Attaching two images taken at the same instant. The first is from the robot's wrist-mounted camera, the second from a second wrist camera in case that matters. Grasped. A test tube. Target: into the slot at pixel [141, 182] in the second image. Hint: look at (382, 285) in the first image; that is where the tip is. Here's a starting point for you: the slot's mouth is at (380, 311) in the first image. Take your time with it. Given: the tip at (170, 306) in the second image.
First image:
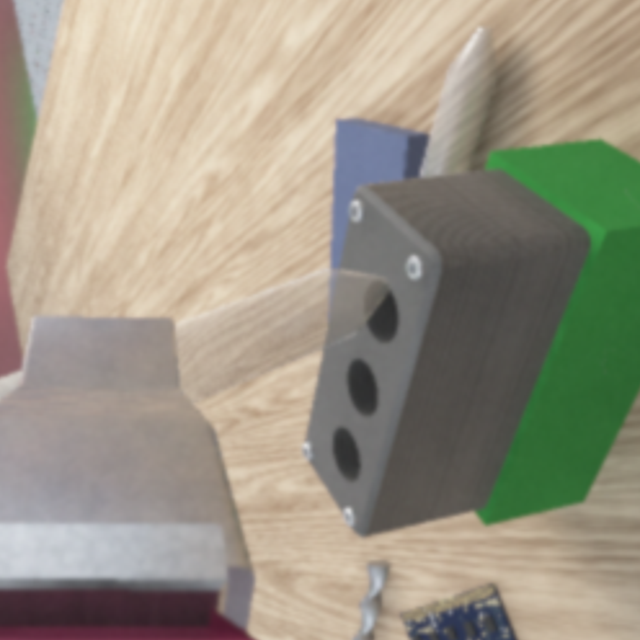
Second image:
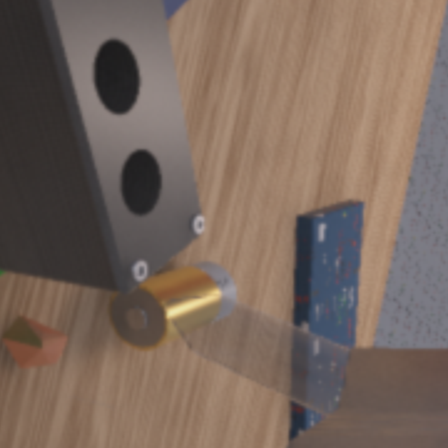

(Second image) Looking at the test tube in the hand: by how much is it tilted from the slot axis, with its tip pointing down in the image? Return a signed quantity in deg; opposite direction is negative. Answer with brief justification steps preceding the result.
Tip at (170, 306)
30 mm back along its center line: (268, 351)
If it were straight, that would be at (292, 329)
The difference has a component of 21.8 px down in the image
At about 4.62 px/mm, that's 21.8 / 4.62 = 4.7 mm
Its back end leans asin(4.7 / 30) = 9° that way, so its tip points up in the image
Final answer: -9

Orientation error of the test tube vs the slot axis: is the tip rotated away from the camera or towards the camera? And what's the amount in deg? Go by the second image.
Away, 14°

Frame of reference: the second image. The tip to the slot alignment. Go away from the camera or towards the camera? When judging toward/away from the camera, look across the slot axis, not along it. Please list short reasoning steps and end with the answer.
The second image: tip at (170, 306), slot at (141, 182)
The first image: tip at (382, 285), slot at (380, 311)
Let g be the gap along the axis, d the offset away from the second image's camera, and s the offset downward in the second image
s ≈ 26.8 mm
In the second image it looks 7.9 mm out along the axis: 0.81 g + 0.58 d - 0.05 s = 7.9
In the first image it looks -5.3 mm across the axis (down is positive): -0.94 d - 0.33 s = -5.3
Solving: g = 14.1 mm, d = -3.8 mm
Final answer: Away
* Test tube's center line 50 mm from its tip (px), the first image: (183, 363)
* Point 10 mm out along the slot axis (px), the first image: (342, 318)
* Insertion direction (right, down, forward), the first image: [0.96, -0.16, 0.25]
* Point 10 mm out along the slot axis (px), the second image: (180, 188)
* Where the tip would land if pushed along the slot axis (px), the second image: (117, 296)
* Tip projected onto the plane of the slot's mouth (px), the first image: (442, 275)

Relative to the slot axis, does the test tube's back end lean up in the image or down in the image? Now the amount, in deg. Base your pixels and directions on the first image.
Down, 10°

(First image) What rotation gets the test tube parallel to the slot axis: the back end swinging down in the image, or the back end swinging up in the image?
Up
